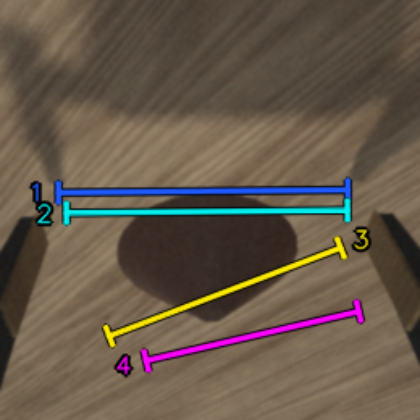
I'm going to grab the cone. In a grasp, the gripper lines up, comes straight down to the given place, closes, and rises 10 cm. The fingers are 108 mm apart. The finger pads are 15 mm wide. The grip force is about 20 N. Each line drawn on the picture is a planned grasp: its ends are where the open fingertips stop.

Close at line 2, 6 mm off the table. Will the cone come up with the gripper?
No.
